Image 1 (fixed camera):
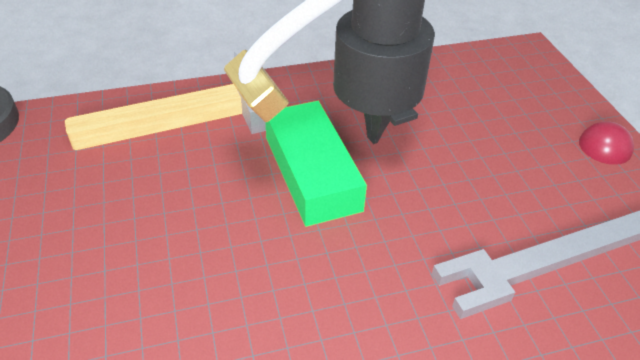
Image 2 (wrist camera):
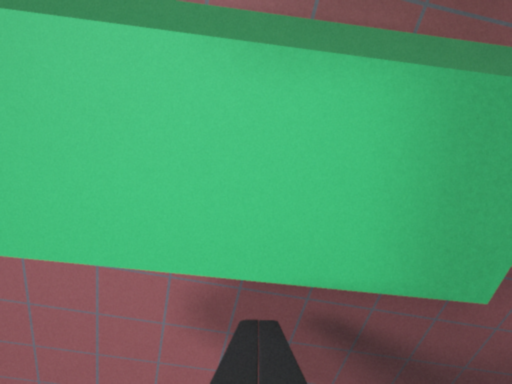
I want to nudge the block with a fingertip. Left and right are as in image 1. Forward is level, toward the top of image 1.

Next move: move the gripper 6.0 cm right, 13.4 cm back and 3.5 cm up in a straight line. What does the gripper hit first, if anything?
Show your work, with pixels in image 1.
Path of the gripper's tip: (372, 140) to (473, 231)
Height above the table: 1.5 cm to 5.0 cm
Nothing is in the way.
Answer: Nothing
